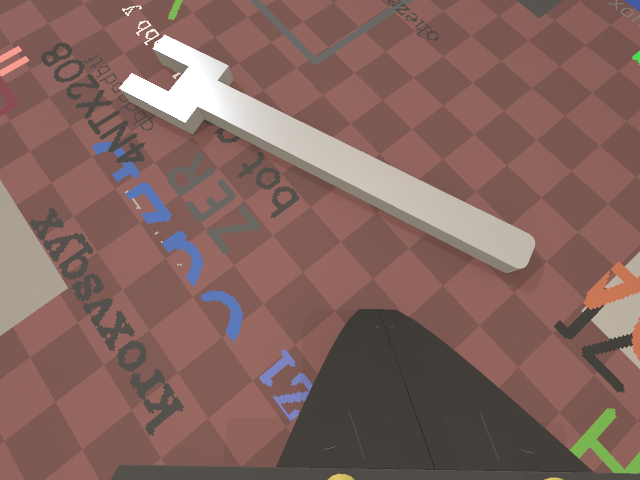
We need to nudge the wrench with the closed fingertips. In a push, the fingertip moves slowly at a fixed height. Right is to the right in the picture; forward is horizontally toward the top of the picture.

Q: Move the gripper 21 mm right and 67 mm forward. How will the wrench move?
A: It slides, and turns counterclockwise by about 20° (seen from above).
